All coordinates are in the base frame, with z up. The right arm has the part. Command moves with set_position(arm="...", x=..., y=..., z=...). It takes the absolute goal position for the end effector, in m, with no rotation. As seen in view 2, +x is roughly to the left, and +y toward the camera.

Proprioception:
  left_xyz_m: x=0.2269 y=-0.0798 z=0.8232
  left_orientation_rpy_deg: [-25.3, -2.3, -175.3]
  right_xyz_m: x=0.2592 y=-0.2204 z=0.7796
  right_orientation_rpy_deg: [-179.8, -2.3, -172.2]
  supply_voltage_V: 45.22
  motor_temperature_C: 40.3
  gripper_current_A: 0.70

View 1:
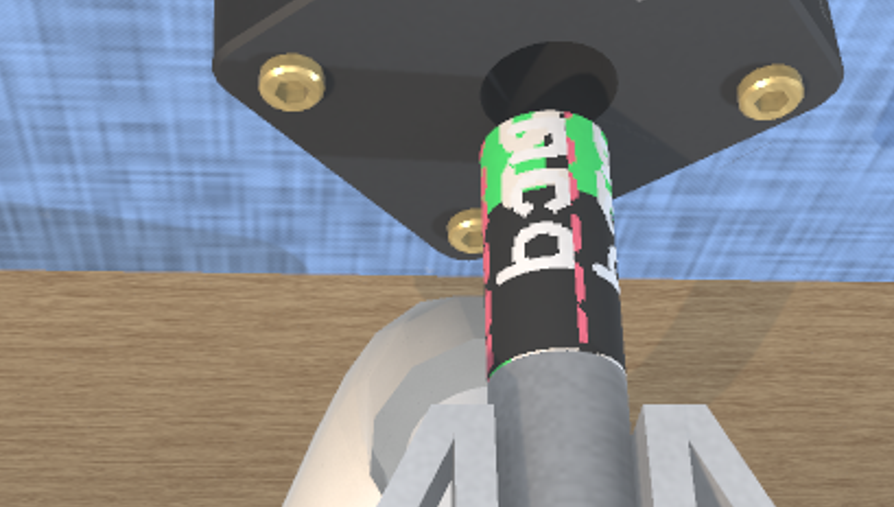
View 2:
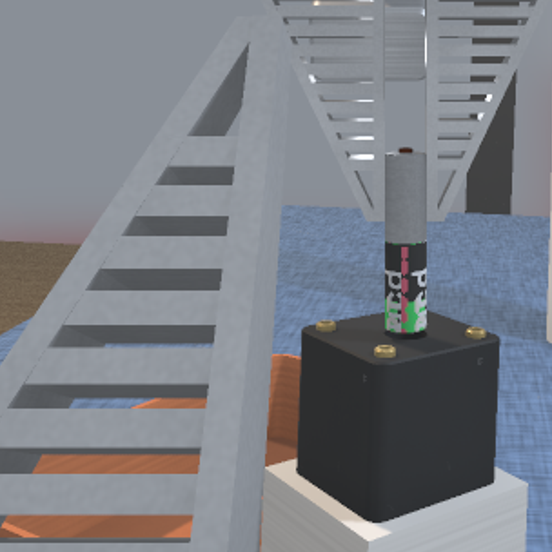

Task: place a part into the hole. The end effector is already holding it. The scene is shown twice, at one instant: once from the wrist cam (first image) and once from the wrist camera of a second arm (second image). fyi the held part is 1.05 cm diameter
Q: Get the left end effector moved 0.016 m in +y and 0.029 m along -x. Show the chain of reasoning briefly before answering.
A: Now at x=0.2269 y=-0.0798 z=0.8232
Move by x=-0.0290 y=0.0160 z=0.0000
x: 0.2269 - 0.0290 = 0.1979
y: -0.0798 + 0.0160 = -0.0638
z: 0.8232 + 0.0000 = 0.8232
Answer: set_position(arm="left", x=0.1979, y=-0.0638, z=0.8232)
